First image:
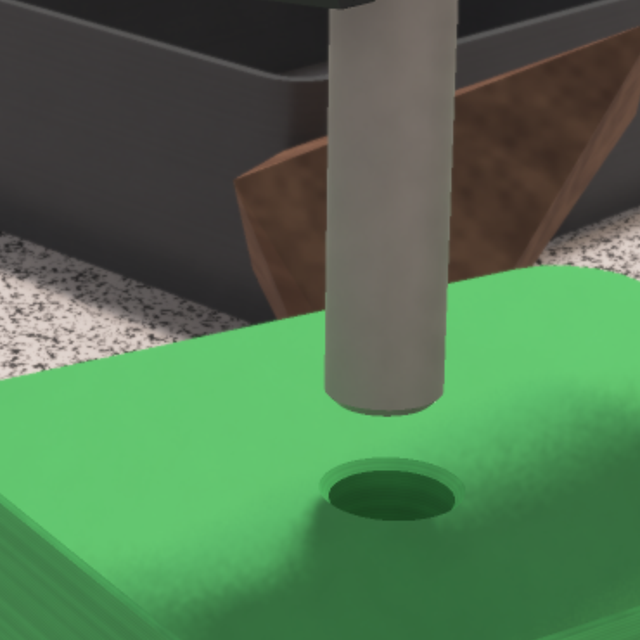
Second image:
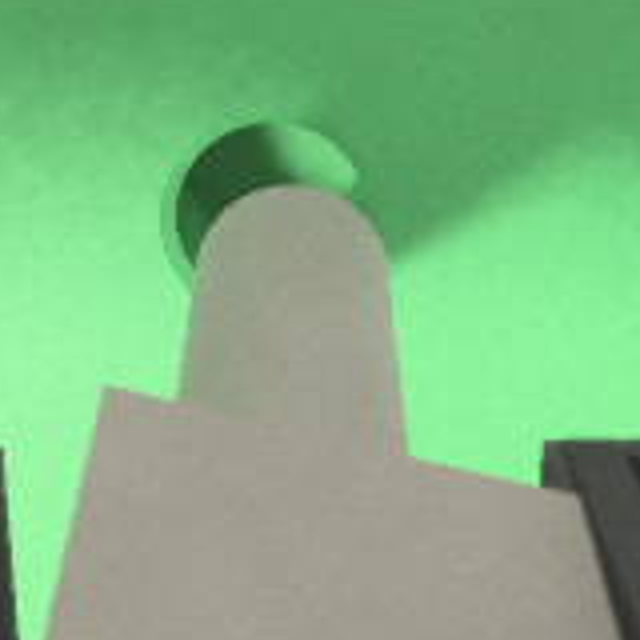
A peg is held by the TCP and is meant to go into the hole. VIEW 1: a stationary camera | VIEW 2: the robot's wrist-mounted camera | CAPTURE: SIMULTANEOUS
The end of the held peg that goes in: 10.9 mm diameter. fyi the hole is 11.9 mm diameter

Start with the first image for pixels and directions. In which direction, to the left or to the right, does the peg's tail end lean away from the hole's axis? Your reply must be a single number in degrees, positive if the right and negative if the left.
-1
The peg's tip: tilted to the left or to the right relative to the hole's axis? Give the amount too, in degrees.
right, 1°
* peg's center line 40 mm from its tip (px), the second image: (285, 603)
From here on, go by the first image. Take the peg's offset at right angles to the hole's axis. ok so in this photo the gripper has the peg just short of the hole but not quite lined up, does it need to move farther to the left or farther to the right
farther to the right
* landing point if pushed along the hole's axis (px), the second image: (290, 228)
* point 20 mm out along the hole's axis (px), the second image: (272, 320)
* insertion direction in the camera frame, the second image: [-0.01, -0.34, 0.94]
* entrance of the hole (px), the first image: (392, 488)
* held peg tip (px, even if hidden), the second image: (292, 271)
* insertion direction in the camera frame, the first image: [-0.05, 0.90, 0.44]
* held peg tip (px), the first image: (383, 398)
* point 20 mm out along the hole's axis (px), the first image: (401, 287)
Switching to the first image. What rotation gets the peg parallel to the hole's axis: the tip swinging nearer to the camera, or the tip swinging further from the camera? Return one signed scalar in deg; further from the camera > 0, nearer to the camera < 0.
2
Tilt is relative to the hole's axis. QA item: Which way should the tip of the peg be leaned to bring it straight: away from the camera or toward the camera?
The tip should be leaned 2° away from the camera.
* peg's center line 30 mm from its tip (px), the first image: (391, 73)
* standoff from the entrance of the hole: 9.3 mm
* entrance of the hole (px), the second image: (271, 219)
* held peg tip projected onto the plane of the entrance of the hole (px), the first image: (379, 490)
